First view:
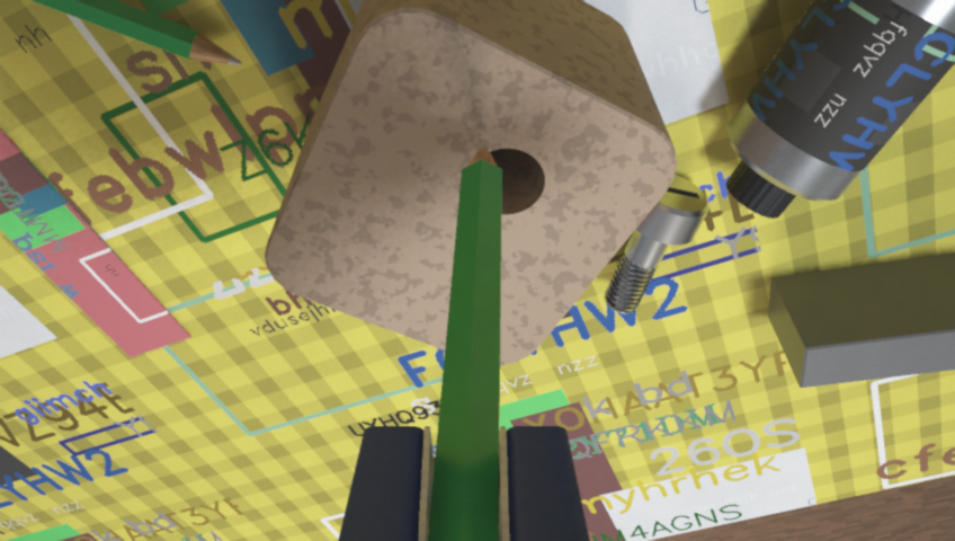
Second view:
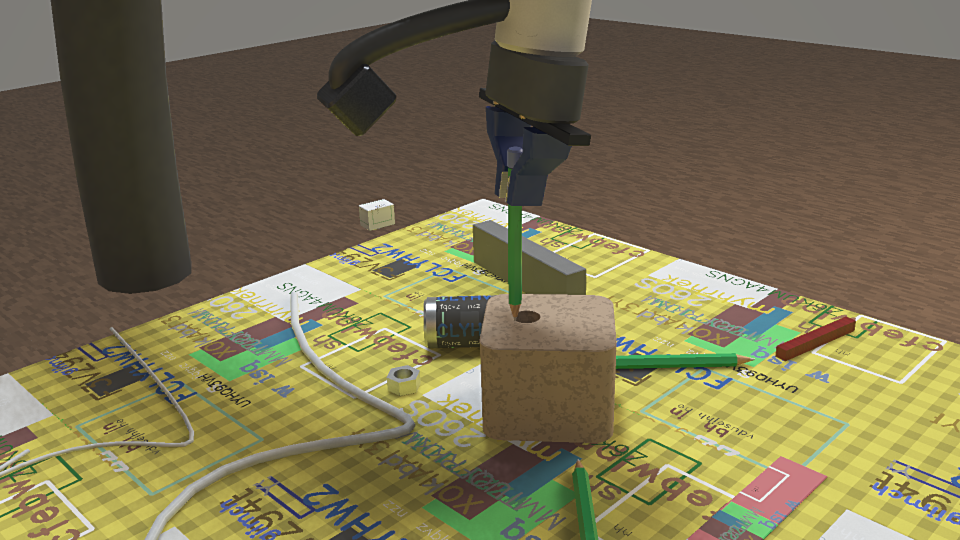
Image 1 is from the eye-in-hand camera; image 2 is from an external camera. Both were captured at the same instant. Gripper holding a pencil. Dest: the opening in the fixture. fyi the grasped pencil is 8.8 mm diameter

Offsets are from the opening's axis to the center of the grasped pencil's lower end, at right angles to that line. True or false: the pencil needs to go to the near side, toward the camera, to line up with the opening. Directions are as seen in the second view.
False
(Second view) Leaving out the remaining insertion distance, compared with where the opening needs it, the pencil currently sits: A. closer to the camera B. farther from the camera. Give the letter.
A
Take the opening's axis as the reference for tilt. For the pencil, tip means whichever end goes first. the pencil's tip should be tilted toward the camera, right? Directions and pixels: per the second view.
yes
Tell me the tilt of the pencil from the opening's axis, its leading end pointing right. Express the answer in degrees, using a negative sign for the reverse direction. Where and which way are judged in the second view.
-0.9
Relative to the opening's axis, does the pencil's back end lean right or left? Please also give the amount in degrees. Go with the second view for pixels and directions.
Right, 0.9°
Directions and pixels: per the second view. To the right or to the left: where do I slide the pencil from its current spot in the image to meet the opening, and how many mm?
To the right, 6.9 mm
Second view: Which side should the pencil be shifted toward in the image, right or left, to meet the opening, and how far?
Right, 6.9 mm
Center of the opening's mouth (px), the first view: (506, 182)
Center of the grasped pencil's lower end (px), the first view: (483, 146)
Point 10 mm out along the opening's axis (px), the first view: (507, 209)
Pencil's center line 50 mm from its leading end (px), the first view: (475, 313)
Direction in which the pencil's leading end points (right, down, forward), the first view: [0.03, -0.63, 0.77]
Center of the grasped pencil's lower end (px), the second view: (515, 320)
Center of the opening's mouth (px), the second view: (526, 316)
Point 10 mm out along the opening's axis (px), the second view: (526, 301)
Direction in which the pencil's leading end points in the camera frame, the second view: [0.02, 0.90, 0.43]
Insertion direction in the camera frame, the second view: [0.03, 0.91, 0.41]
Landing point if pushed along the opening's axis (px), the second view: (515, 323)
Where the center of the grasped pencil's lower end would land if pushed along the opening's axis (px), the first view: (483, 141)
